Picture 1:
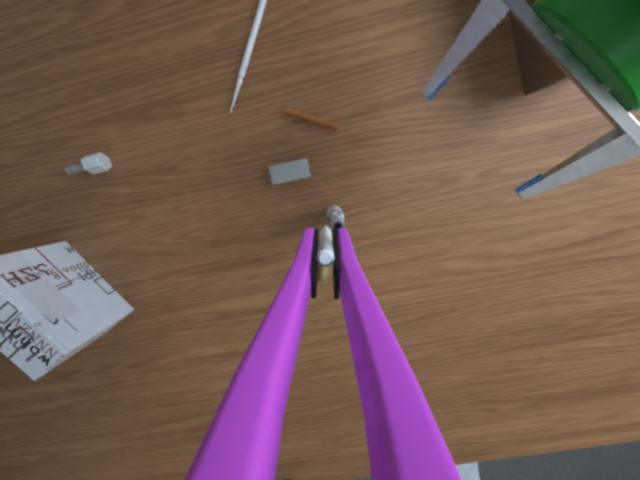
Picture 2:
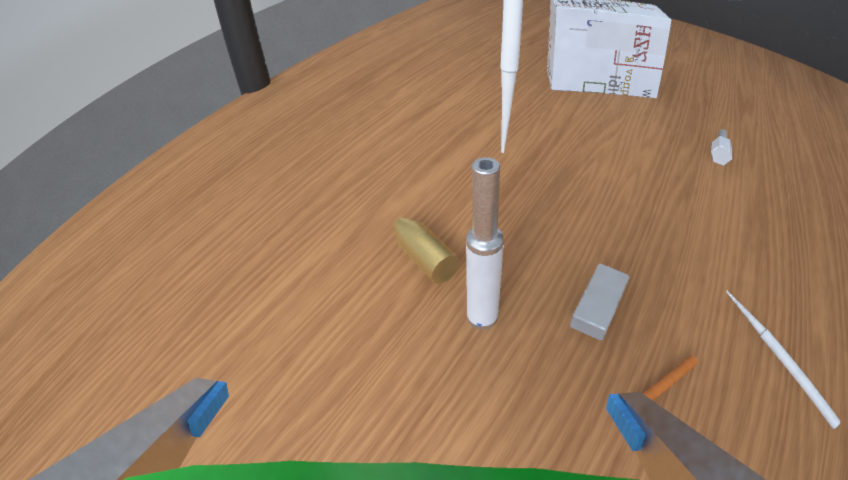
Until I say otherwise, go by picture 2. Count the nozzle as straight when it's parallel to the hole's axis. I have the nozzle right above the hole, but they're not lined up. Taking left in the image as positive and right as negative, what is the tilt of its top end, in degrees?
-3°

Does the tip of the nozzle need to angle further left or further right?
Further right

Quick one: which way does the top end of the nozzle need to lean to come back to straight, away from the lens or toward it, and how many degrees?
Away from the lens, 2°

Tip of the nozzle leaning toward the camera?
No

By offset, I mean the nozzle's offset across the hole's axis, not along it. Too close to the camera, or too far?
Too far.

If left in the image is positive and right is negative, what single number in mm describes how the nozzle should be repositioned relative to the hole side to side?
+7 mm
